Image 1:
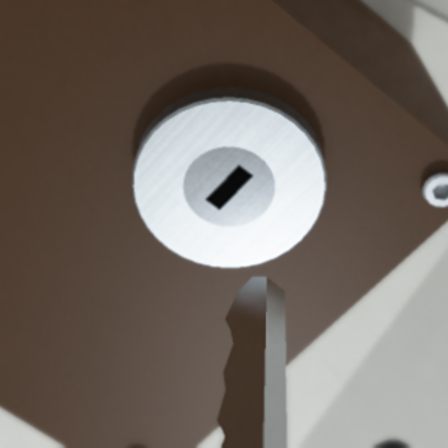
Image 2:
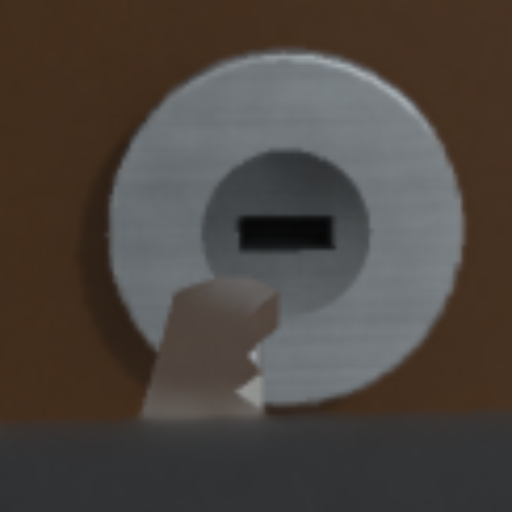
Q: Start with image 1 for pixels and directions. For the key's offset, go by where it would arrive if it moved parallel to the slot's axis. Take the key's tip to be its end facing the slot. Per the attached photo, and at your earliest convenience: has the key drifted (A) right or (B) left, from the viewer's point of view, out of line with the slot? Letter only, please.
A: A
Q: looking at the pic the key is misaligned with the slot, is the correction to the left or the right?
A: to the left
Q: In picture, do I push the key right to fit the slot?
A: No
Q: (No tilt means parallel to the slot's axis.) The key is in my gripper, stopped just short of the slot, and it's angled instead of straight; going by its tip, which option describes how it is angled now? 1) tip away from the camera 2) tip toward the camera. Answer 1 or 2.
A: 1
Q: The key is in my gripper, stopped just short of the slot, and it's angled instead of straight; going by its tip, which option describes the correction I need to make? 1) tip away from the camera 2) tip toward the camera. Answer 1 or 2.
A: 2
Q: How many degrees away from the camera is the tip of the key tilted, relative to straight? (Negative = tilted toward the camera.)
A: 6.2°
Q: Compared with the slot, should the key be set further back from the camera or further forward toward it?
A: Further back
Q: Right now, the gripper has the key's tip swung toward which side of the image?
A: Right
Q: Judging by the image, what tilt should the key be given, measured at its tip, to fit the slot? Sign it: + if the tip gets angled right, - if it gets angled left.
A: -2.3°
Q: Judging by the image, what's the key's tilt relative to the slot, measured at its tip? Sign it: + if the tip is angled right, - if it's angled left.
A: 2.3°
